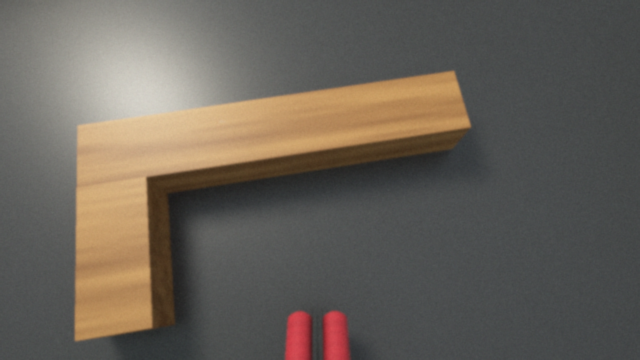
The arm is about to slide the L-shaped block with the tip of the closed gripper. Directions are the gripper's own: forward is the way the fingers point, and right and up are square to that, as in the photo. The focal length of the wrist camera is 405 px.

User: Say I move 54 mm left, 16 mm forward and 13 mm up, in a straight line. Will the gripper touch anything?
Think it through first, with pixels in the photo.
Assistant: Path of the gripper's tip: [317, 318] to [123, 242]
Height above the table: 9 mm to 9 mm
After 36 mm, a finger hits the L-shaped block at [151, 325].
Answer: Yes
